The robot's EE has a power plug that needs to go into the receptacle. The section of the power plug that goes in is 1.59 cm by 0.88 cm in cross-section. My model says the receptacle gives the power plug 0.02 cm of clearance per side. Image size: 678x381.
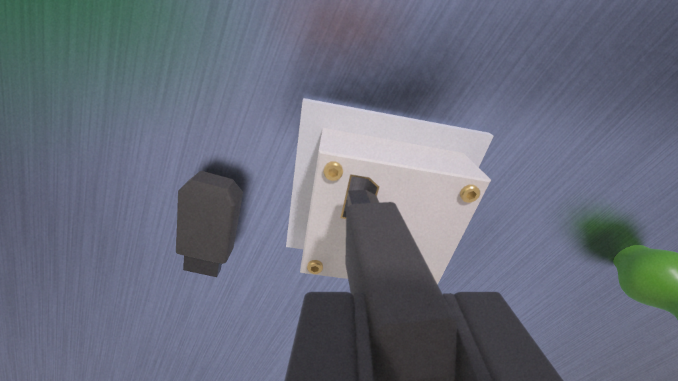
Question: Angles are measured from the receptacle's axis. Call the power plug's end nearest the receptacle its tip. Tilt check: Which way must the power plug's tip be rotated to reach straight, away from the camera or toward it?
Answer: The tip must be rotated 2.3° away from the camera.
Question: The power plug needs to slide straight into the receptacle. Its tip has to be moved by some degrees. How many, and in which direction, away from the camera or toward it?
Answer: 2.3 degrees, away from the camera.
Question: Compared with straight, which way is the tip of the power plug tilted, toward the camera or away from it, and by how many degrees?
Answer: Toward the camera, 2.3°
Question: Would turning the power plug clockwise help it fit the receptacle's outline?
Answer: Yes.
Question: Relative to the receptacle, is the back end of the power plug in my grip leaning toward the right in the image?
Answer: Yes
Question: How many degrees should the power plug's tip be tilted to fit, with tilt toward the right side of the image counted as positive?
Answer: 6.4°
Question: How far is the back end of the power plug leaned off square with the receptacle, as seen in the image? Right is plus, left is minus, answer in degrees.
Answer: 6.4°
